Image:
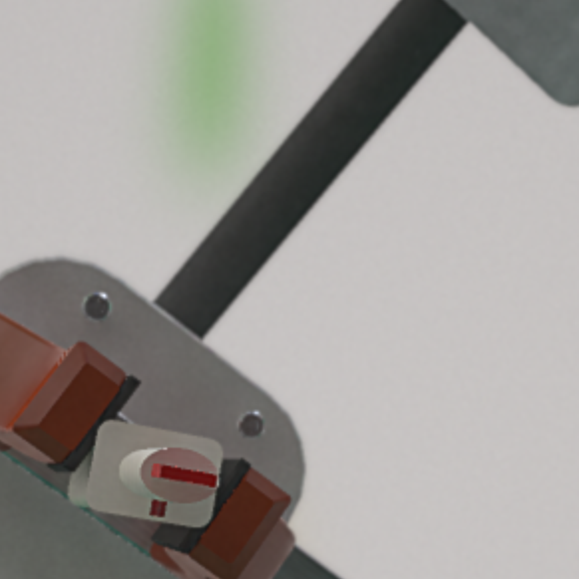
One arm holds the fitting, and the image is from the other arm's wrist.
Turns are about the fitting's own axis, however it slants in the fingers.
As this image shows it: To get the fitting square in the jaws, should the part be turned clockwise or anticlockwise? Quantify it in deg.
Clockwise, 26°
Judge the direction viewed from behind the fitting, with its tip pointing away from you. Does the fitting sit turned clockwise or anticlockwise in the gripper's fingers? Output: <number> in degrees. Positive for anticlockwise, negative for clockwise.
-26
